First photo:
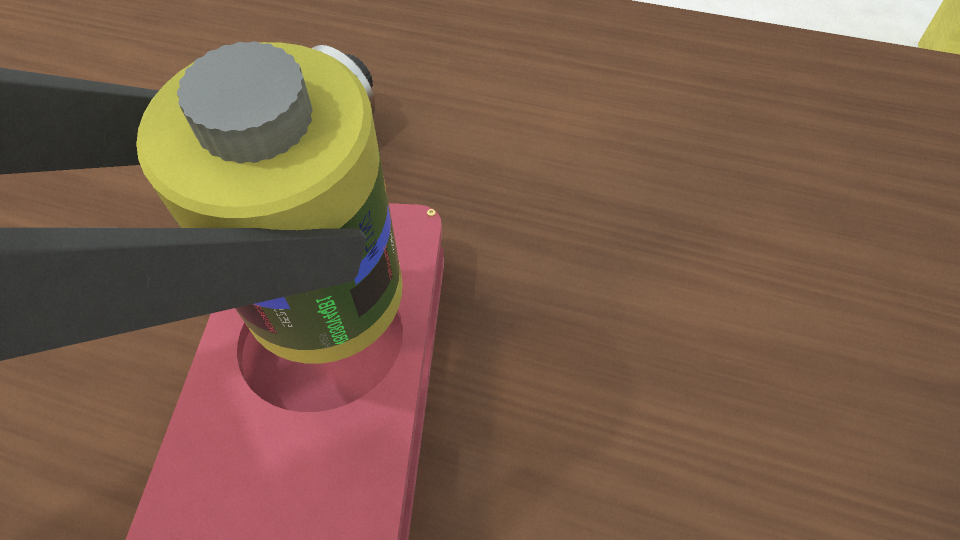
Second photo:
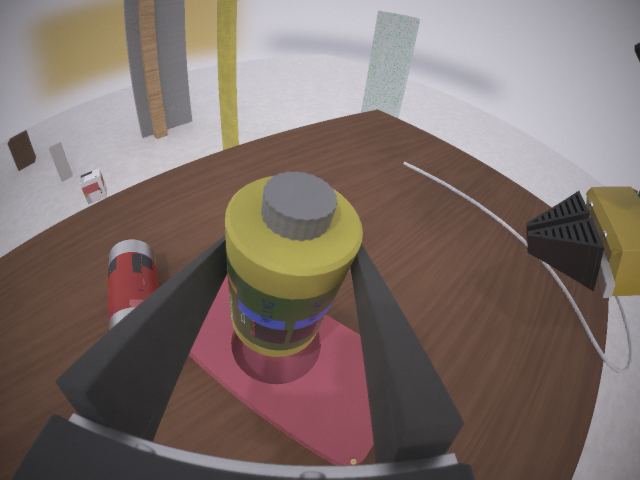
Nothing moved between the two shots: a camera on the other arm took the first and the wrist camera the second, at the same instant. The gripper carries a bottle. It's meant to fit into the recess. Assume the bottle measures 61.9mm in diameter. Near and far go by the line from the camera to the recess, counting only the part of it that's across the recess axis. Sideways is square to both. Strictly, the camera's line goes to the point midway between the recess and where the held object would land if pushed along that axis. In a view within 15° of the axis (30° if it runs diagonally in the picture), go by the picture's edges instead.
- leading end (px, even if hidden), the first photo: (324, 292)
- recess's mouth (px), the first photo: (320, 336)
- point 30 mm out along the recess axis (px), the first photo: (305, 295)
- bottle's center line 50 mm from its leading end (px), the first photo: (295, 220)
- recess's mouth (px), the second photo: (275, 341)
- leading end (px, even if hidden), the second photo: (275, 316)
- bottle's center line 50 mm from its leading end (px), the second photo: (283, 276)
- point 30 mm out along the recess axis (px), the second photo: (274, 323)
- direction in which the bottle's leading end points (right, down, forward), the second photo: [-0.21, 0.66, 0.72]
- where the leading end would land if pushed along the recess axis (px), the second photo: (276, 333)
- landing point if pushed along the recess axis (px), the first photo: (336, 329)
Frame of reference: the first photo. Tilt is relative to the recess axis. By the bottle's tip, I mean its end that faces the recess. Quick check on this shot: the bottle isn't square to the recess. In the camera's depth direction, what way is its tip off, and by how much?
Away from the camera, 7°
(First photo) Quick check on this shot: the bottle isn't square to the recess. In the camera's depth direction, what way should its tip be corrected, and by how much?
Toward the camera, 7°
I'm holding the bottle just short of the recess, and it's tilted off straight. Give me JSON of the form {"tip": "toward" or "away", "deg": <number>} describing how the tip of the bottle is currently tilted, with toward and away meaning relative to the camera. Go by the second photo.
{"tip": "away", "deg": 4}
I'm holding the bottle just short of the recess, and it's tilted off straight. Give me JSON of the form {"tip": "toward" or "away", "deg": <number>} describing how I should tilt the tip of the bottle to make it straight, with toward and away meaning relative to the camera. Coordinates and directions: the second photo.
{"tip": "toward", "deg": 4}
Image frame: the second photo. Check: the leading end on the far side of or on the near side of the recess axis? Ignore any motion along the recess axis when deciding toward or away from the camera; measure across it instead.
far side
